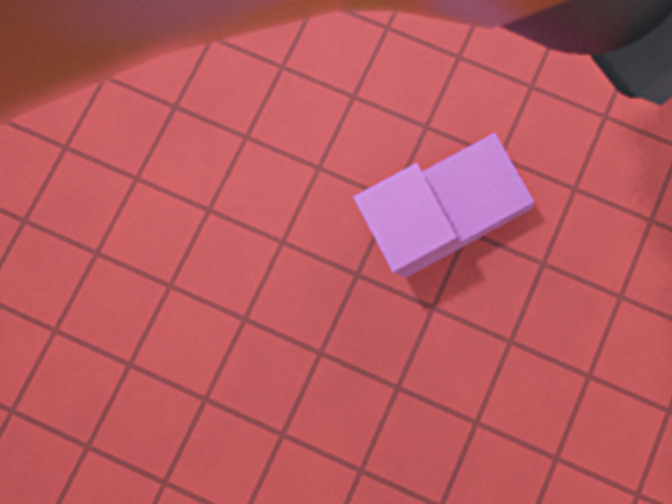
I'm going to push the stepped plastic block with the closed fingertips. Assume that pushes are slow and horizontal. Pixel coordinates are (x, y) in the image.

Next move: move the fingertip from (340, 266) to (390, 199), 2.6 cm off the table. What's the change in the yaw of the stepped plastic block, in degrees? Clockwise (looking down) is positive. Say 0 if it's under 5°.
13
